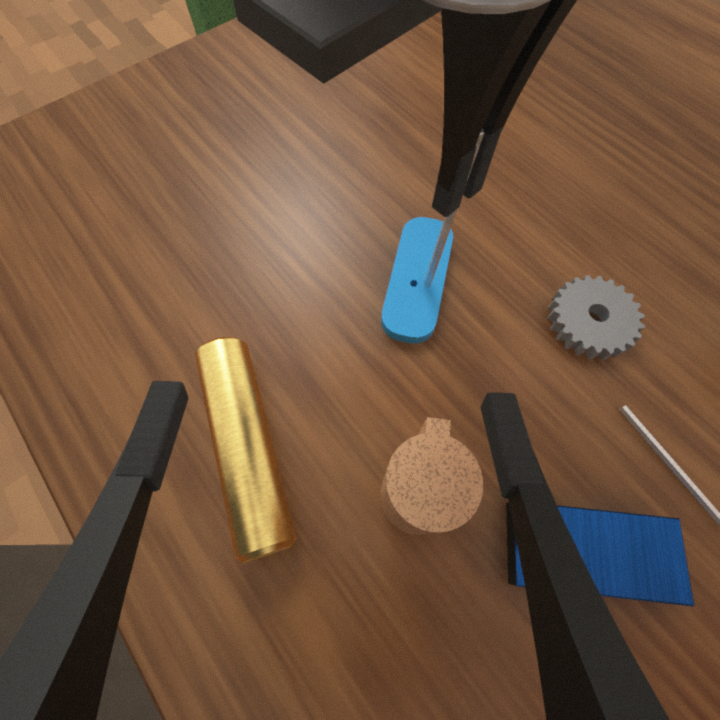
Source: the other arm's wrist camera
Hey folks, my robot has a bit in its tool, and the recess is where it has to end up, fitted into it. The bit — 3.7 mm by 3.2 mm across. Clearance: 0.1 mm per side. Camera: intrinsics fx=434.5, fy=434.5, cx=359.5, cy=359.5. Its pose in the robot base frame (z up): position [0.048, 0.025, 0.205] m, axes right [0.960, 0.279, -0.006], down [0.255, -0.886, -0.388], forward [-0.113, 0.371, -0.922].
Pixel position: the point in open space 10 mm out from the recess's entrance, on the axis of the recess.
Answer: (416, 271)

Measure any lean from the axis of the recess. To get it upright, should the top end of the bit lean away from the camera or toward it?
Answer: toward

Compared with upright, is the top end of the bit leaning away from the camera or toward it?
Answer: away

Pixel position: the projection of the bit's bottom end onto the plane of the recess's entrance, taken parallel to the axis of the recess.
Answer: (426, 285)

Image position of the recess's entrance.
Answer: (413, 283)

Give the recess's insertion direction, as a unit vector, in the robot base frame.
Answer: [0.00, 0.00, -1.00]

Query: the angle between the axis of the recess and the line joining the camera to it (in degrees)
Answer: 33°

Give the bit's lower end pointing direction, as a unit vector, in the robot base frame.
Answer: [-0.05, -0.05, -1.00]

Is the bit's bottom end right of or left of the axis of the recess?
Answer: Right

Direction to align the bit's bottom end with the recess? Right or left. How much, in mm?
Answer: Left, 6 mm

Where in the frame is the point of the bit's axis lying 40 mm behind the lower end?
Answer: (446, 226)

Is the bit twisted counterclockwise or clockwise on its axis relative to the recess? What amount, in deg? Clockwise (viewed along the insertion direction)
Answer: Unclear from this view: probably between 48° clockwise and 11° clockwise. I'd look again from closer, or from another side.

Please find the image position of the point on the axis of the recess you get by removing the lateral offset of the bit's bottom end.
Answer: (414, 282)

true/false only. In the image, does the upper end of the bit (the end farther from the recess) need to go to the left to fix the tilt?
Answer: true

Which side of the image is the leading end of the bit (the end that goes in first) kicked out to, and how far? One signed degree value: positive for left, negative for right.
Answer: 3°

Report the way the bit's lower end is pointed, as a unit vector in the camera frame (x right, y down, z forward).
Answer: [-0.05, 0.42, 0.91]

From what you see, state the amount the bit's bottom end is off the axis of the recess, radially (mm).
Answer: 6 mm
